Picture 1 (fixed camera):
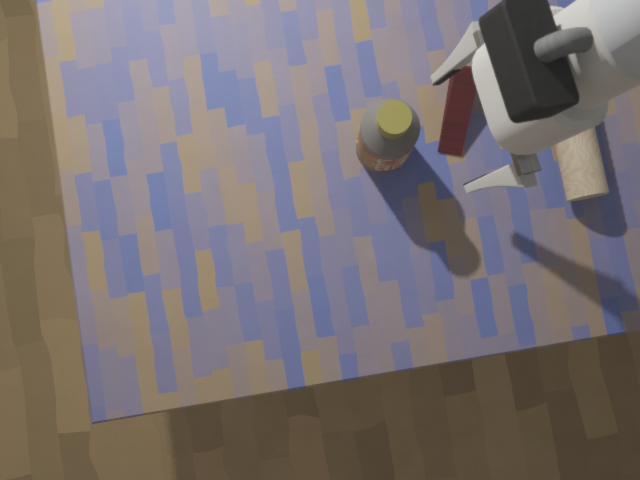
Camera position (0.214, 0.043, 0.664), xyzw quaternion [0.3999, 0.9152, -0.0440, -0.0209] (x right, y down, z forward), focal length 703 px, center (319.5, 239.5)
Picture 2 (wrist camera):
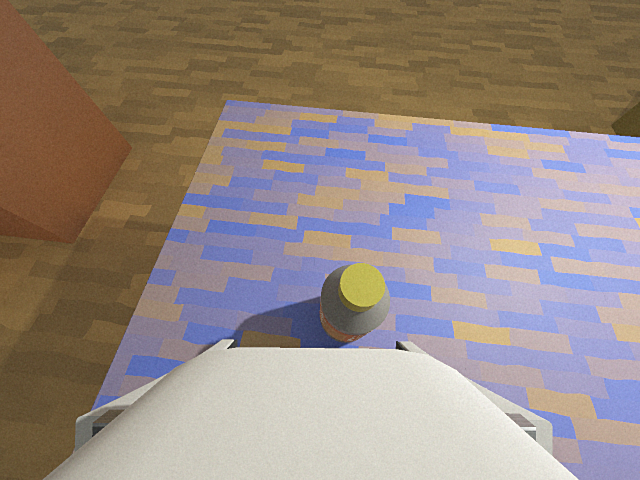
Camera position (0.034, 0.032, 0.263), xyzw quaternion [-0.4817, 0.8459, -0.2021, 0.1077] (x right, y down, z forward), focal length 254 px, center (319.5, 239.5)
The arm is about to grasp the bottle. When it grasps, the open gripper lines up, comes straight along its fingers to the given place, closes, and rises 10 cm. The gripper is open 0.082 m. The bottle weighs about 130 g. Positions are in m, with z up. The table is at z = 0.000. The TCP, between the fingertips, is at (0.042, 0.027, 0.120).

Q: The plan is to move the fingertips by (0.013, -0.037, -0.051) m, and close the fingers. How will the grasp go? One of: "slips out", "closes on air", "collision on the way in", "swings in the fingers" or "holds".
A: holds

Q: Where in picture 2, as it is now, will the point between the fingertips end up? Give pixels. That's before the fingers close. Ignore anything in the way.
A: (350, 309)

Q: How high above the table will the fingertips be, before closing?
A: 0.069 m
